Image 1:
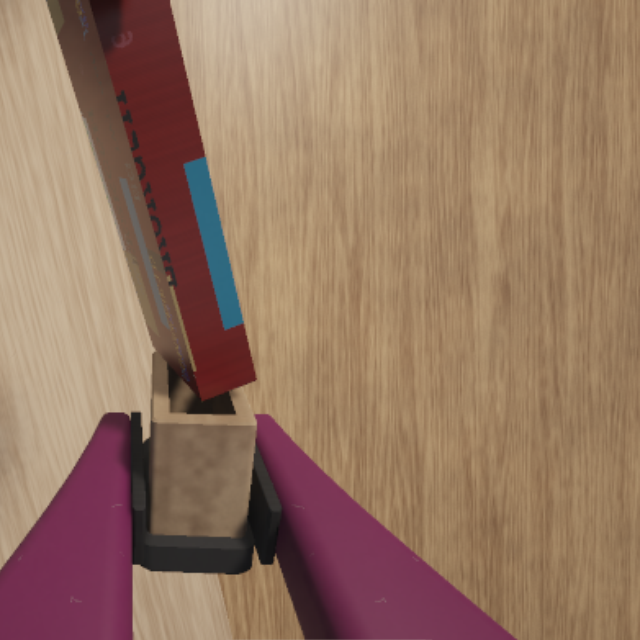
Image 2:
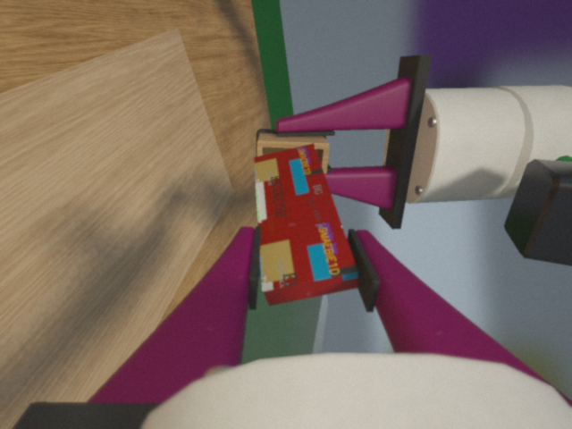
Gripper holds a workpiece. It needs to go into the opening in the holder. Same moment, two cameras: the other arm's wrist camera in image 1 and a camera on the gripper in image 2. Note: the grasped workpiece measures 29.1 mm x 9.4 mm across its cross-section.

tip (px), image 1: (198, 362)
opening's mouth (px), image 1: (196, 380)
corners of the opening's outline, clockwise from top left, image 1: (166, 354), (216, 355), (236, 415), (169, 413)
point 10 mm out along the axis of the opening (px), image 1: (200, 324)
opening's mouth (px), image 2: (292, 158)
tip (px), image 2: (285, 158)
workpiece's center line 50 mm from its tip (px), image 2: (300, 233)
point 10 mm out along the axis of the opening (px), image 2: (293, 163)
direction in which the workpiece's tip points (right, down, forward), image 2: [-0.10, -0.68, 0.73]
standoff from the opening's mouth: 2 mm
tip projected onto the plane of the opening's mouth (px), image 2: (285, 156)
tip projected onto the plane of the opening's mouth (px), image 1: (197, 373)

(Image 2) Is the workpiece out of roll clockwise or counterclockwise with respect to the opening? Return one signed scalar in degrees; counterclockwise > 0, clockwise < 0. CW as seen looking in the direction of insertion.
15

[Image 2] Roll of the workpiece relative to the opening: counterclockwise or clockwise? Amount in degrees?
counterclockwise, 15°

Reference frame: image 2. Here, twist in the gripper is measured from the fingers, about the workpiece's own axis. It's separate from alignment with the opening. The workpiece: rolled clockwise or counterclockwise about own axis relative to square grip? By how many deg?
counterclockwise, 14°

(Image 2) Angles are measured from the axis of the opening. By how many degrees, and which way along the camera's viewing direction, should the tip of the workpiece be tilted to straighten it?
19° away from the camera

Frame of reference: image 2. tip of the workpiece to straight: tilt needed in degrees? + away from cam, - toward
+19°

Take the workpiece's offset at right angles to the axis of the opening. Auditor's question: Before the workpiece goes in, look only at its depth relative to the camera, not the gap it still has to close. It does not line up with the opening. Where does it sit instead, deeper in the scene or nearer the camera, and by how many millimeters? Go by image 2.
Nearer the camera, 1 mm

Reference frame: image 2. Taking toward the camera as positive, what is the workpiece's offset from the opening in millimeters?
1 mm

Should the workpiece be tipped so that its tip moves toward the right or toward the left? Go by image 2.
Its tip should move toward the right.
